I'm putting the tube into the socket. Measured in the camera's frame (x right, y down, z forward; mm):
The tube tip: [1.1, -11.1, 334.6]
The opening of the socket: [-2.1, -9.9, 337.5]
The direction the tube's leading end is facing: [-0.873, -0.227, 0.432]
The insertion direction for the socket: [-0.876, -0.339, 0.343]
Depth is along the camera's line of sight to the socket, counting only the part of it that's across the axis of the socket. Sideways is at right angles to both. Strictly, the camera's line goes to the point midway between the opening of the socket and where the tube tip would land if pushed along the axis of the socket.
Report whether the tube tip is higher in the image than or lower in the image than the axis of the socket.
higher
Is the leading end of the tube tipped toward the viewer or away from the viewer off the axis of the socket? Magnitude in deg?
6° away
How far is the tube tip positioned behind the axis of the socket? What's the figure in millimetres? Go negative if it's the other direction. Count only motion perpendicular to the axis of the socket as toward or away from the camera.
-1.8
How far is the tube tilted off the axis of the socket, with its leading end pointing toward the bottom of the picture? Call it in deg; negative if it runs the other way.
6
